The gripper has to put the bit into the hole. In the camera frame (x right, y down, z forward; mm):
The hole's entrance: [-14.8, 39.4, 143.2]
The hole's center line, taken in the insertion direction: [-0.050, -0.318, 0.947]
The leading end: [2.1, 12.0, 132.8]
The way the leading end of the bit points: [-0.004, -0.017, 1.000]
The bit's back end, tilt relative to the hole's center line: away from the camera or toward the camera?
Toward
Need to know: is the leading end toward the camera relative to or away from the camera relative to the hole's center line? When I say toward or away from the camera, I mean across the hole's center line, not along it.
Toward
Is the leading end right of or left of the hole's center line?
Right
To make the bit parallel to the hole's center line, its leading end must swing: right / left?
Left
